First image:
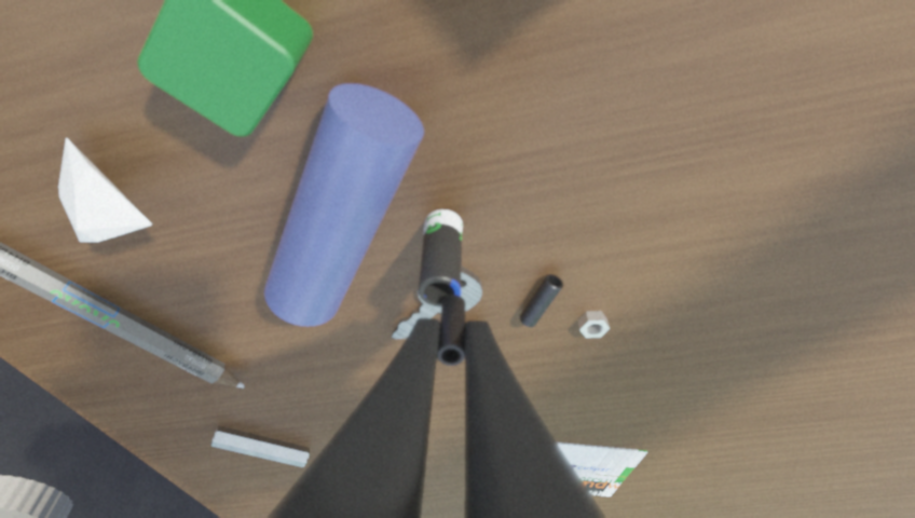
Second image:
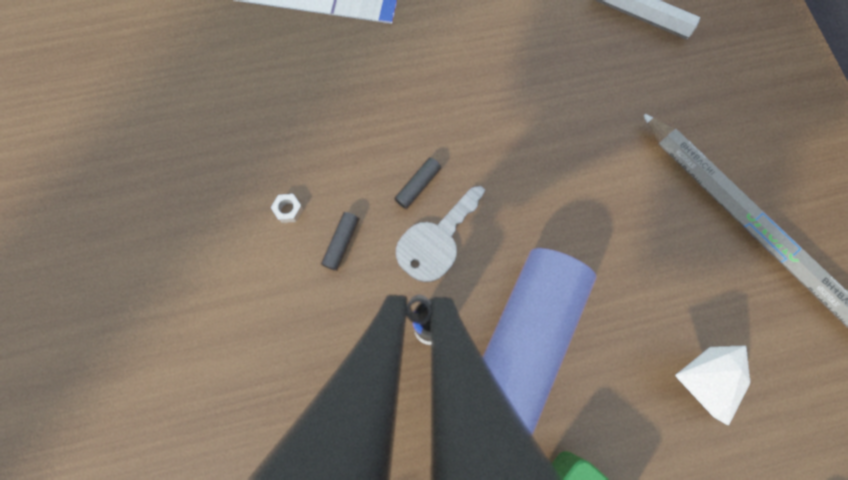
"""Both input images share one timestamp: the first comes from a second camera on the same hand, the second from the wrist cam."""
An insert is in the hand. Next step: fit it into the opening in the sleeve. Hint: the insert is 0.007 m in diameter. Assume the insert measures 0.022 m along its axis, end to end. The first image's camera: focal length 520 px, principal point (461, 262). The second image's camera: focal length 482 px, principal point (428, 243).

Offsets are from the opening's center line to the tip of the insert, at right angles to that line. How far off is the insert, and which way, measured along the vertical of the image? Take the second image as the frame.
3.7 mm toward the top
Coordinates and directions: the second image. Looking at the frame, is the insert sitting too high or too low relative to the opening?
Too high
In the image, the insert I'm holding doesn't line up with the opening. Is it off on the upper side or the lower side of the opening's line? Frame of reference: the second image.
upper
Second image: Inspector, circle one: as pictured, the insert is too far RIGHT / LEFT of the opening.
Left
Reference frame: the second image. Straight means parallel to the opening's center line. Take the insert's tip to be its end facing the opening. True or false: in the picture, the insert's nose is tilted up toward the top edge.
True
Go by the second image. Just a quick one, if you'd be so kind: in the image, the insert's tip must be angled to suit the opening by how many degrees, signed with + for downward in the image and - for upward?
+12°
